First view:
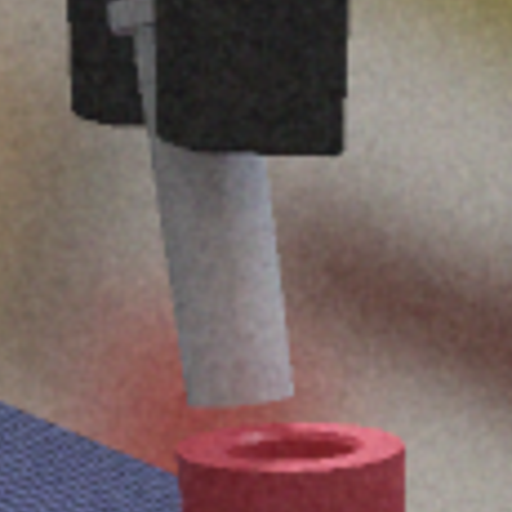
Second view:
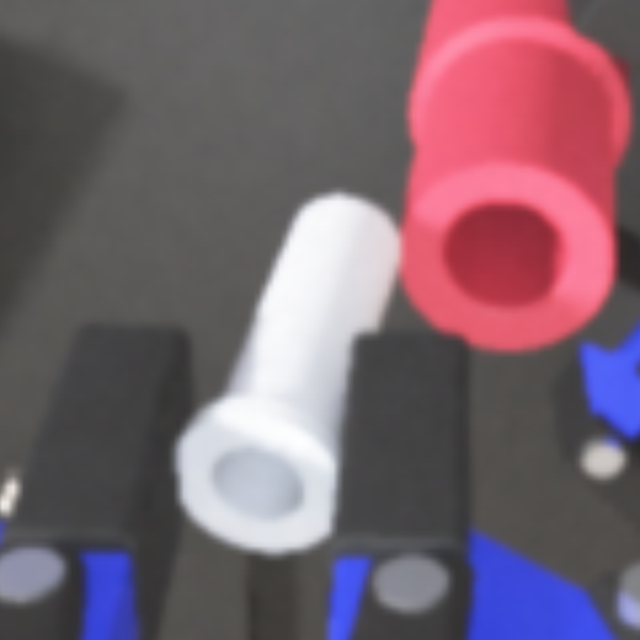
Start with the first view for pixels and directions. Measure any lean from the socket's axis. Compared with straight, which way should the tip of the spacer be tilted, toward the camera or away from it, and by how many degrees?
Away from the camera, 3°
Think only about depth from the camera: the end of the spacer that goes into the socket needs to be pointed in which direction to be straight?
Away from the camera
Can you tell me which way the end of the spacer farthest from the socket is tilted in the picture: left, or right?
Left
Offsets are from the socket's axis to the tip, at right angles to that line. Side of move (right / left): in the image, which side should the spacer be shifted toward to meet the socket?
Right
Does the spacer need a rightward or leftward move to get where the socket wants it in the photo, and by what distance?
Rightward, 4.1 mm
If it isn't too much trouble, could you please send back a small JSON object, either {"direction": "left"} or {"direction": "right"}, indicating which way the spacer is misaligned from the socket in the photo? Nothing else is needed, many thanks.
{"direction": "left"}
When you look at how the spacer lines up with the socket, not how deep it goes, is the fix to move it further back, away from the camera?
No
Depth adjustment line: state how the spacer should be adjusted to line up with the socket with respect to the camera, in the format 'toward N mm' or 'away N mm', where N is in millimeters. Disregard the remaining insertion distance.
toward 13.4 mm
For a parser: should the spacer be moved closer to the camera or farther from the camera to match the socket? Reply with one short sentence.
It should be moved closer to the camera.
